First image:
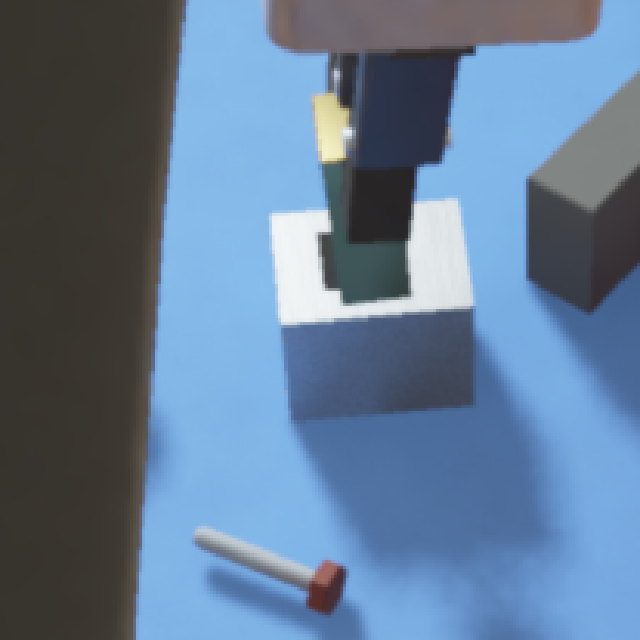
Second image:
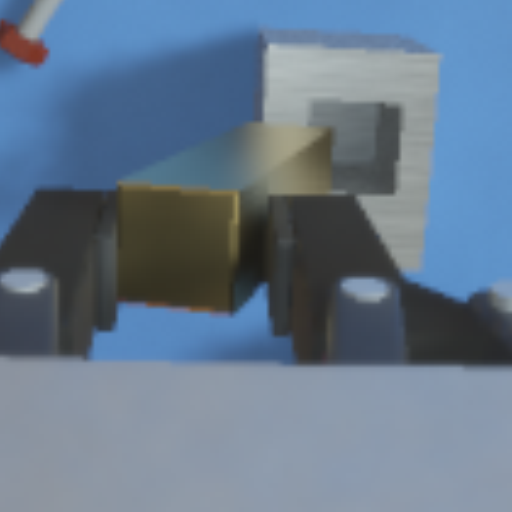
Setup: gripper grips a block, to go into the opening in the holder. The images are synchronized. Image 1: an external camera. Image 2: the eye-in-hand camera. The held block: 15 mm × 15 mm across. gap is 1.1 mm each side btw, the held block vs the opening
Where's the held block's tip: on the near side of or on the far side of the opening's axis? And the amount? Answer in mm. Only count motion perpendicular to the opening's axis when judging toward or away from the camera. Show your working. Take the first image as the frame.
The first image: leading end at (372, 270), opening at (359, 258)
The second image: leading end at (289, 167), opening at (353, 148)
Let g be the gap along the axis, d the offset away from the first image's camera, and s the offset to the right in the first image
s ≈ 2.8 mm
In the first image it looks -2.9 mm out along the axis: 0.67 g + 0.74 d = -2.9
In the second image it looks -11.1 mm across the axis (right is positive): 0.77 d - 0.64 s = -11.1
Solving: g = 9.0 mm, d = -12.1 mm
Answer: 12.1 mm to the near side
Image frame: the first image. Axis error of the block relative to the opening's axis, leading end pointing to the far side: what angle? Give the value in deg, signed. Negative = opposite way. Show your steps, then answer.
Leading end at (372, 270)
10 mm back along its center line: (370, 250)
If it were straight, that would be at (371, 239)
The difference has a component of 10.1 px to the near side
At about 3.55 px/mm, that's 10.1 / 3.55 = 2.8 mm
Its rear end leans asin(2.8 / 10) = 16° that way, so its leading end points to the far side
Answer: 16
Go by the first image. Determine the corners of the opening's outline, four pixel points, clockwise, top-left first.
(316, 232), (394, 225), (402, 284), (323, 291)
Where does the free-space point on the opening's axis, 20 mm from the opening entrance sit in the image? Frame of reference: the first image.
(355, 194)
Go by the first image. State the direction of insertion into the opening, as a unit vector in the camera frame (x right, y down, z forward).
[0.06, 0.70, 0.72]
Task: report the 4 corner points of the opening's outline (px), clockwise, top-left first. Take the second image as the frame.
(309, 99), (403, 104), (395, 196), (303, 191)
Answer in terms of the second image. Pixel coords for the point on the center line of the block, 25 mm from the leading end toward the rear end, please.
(256, 191)
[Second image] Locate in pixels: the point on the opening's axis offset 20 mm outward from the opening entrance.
(369, 172)
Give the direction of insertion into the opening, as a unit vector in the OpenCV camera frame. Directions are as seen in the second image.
[0.02, -0.29, 0.96]
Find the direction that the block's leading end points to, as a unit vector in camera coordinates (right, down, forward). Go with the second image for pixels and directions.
[0.30, -0.22, 0.93]
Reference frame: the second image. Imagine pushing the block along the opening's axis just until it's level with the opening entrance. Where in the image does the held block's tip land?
(285, 156)
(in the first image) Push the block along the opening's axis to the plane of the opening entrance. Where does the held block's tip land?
(374, 299)
